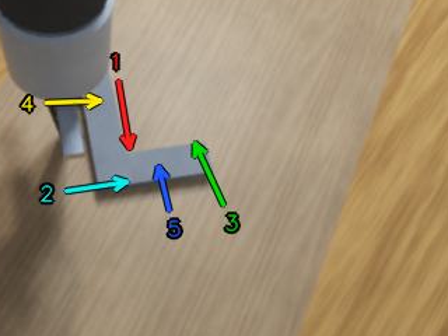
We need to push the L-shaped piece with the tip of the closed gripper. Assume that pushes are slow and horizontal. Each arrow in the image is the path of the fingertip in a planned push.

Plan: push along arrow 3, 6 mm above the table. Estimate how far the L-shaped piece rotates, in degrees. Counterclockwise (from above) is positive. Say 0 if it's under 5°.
24
